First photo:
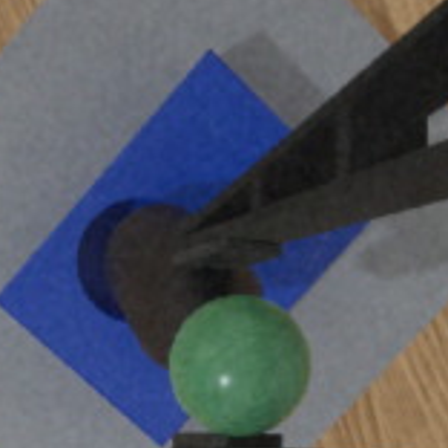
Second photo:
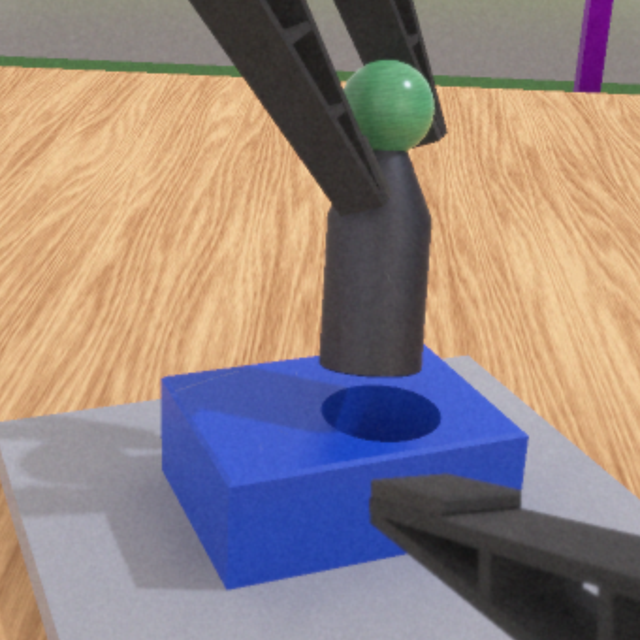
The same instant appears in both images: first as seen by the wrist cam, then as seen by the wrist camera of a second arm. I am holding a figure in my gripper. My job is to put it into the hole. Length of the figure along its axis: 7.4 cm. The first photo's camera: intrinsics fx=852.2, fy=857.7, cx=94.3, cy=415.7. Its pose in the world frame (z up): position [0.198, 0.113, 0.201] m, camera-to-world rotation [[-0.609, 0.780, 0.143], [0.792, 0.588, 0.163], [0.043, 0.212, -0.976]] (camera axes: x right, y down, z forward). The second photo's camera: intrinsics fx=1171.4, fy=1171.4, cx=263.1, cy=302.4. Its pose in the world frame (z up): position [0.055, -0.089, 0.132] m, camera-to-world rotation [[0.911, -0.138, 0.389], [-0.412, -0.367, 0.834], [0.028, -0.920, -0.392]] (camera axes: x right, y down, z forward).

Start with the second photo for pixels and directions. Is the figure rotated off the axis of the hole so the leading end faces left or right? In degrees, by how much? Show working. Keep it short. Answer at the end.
Leading end at (369, 367)
50 mm back along its center line: (382, 163)
If it were straight, that would be at (383, 171)
The difference has a component of 1.9 px left
At about 4.27 px/mm, that's 1.9 / 4.27 = 0.4 mm
Its back end leans asin(0.4 / 50) = 0° that way
Answer: 0°
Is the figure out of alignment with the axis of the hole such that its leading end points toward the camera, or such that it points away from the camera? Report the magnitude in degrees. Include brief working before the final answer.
If it were straight, the figure would be seen about 64° from end-on
It's seen about 79° from end-on
Its back end leans 79 - 64 = 15° away from the camera, so its leading end points toward the camera
Answer: toward, 15°
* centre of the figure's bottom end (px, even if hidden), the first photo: (158, 259)
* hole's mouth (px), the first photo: (138, 262)
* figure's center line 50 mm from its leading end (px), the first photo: (217, 337)
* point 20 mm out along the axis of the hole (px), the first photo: (147, 265)
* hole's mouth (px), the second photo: (380, 412)
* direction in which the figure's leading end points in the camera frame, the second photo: [-0.05, 0.99, 0.14]
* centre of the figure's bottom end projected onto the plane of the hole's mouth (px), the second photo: (366, 410)
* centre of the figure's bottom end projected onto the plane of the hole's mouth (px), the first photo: (152, 257)
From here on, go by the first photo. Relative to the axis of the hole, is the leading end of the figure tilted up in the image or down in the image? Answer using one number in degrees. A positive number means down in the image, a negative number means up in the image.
-14
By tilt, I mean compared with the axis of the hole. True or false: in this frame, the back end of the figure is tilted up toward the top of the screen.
False
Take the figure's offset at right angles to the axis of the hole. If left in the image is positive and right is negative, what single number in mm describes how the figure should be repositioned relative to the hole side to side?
+3.4 mm
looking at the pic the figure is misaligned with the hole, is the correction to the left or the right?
to the left
